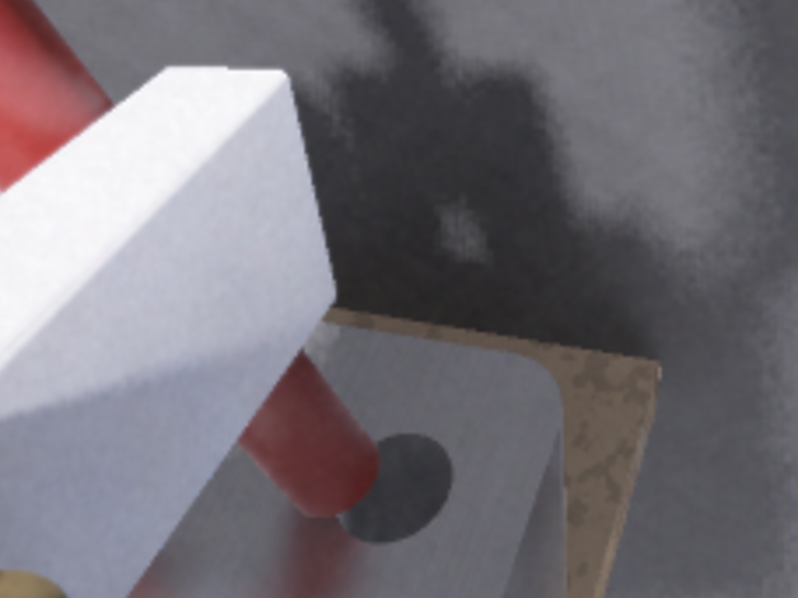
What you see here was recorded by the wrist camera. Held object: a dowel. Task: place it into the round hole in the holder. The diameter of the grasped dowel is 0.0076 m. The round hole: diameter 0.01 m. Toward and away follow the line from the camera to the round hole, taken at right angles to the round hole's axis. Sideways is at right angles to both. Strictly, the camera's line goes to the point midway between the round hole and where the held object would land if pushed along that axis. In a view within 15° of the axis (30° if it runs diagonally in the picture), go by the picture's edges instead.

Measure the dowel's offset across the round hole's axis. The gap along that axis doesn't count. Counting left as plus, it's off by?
4.2 mm
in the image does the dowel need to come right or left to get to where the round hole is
right
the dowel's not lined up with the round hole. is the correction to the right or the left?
to the right
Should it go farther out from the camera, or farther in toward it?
Farther in toward the camera, 2.8 mm.
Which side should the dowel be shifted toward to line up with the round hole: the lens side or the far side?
the lens side
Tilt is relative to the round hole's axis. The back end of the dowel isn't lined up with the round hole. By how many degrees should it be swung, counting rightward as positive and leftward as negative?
+11.1°
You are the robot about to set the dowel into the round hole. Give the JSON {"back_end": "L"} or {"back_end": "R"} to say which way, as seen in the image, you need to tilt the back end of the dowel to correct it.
{"back_end": "R"}
